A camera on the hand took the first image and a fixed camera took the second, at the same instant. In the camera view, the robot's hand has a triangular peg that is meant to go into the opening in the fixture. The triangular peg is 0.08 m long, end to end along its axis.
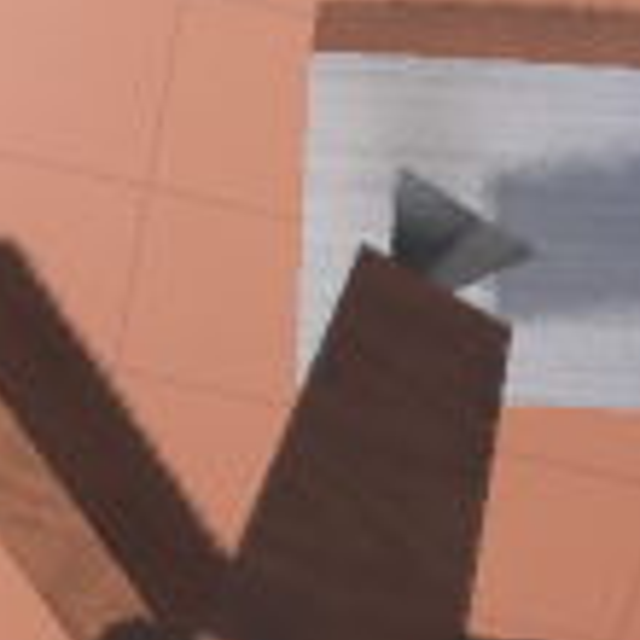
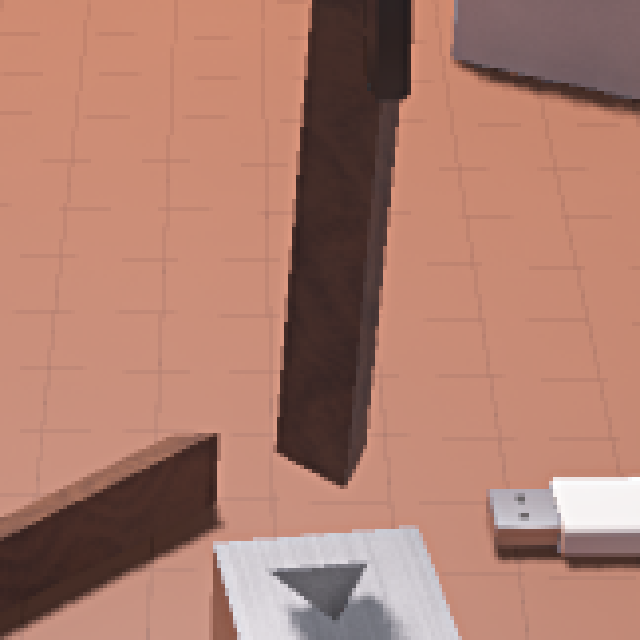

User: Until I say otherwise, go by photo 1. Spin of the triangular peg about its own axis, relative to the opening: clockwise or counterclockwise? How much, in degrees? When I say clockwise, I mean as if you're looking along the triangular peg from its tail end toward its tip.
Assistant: 5° counterclockwise

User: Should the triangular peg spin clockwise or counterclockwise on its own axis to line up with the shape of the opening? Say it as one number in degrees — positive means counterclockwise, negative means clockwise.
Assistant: -5

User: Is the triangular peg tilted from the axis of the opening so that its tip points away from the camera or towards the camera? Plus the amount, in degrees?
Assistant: 4° away

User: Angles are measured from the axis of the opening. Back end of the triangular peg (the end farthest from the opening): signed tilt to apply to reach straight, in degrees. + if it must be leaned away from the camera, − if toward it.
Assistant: 4°
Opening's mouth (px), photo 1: (441, 249)
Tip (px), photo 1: (413, 326)
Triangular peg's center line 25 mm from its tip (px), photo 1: (385, 422)
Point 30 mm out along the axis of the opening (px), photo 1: (446, 365)
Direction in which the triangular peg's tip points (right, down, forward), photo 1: [0.13, -0.44, 0.89]
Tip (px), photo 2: (328, 462)
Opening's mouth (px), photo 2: (324, 584)
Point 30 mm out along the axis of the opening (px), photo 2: (331, 432)
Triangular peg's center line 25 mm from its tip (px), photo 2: (341, 322)
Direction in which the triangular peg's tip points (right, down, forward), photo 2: [-0.07, 0.90, 0.44]
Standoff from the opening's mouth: 22.3 mm
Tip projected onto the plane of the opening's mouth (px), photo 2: (323, 573)
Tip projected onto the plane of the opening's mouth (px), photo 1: (412, 243)

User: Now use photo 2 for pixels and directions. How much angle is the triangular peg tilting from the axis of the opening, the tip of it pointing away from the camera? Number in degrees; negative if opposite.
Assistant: -6

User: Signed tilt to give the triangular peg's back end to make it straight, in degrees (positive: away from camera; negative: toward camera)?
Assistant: -6°
